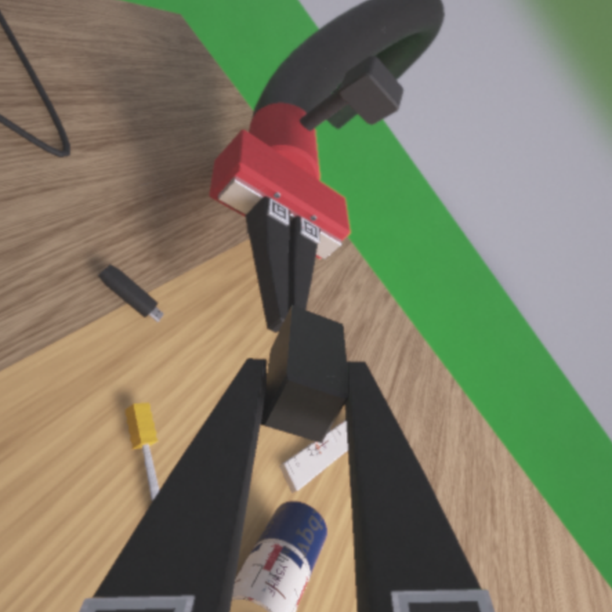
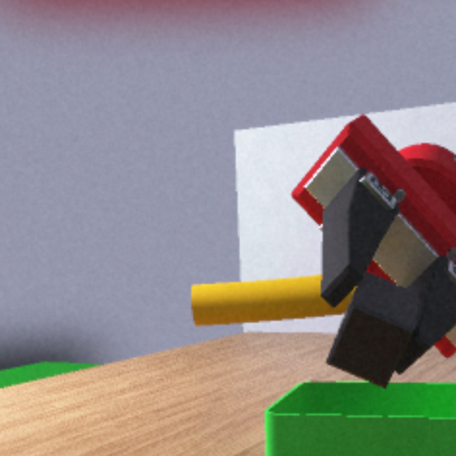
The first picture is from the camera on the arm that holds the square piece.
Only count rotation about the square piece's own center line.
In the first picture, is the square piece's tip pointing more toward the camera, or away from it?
away
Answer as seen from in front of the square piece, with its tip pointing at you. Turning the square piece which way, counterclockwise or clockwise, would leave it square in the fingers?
clockwise
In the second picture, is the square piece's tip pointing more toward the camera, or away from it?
toward
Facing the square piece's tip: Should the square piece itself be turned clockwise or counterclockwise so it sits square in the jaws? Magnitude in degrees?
21.4 degrees clockwise
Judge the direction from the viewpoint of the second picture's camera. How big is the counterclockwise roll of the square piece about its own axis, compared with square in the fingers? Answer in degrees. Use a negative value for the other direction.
21.4
